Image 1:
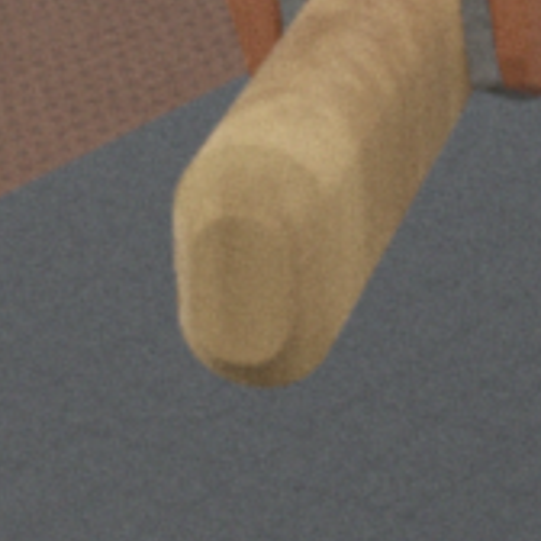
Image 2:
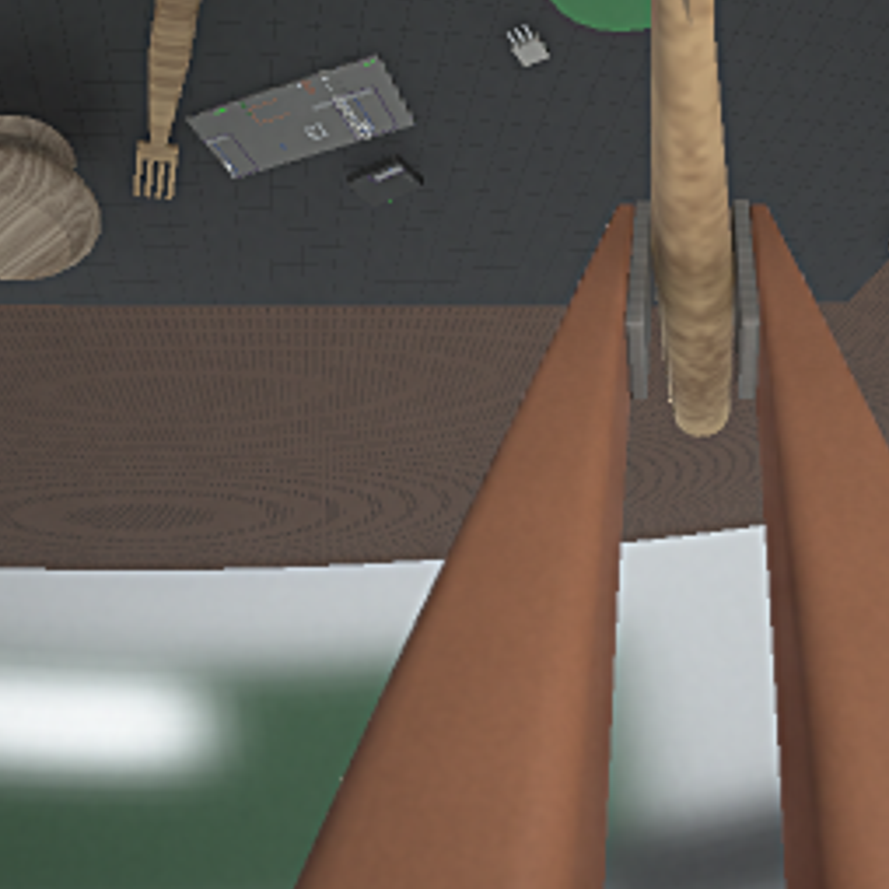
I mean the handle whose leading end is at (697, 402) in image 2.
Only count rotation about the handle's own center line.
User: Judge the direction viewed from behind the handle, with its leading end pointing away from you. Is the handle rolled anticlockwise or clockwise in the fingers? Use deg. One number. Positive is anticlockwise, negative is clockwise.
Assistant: 12
